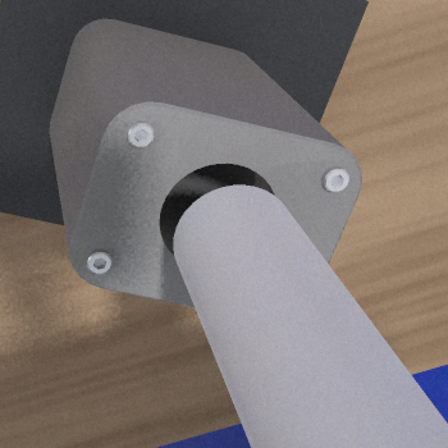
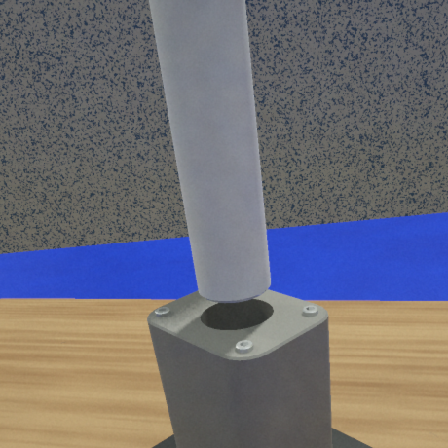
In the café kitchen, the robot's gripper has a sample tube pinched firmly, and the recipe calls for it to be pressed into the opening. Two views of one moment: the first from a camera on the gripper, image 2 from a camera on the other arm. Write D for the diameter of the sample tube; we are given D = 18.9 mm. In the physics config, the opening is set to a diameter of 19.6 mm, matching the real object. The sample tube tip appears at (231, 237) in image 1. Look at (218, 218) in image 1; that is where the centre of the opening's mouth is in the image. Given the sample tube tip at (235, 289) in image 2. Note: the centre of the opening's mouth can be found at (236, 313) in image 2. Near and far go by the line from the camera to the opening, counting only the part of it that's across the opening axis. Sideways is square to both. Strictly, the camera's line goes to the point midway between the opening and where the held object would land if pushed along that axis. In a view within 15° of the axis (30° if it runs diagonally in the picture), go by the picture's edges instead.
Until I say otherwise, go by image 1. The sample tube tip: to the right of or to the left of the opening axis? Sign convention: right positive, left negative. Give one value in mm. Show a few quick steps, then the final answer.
Tip at (231, 237), opening at (218, 218)
Gap along the axis ≈ 6.8 mm
Pushed straight in, it lands at (220, 217)
Its miss has a component of 2.2 px right
Scale that way ≈ 6.14 px/mm
Offset = 2.2 / 6.14 = 0.4 mm
Answer: 0.4

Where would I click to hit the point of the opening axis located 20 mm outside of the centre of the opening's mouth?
(254, 282)

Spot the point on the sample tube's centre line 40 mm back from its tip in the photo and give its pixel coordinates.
(327, 407)

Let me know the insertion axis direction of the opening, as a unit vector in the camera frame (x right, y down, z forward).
[-0.05, -0.36, 0.93]

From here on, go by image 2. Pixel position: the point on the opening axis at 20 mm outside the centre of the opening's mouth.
(227, 239)

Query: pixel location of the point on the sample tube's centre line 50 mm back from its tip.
(205, 66)

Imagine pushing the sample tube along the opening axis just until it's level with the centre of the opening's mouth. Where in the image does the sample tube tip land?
(238, 313)
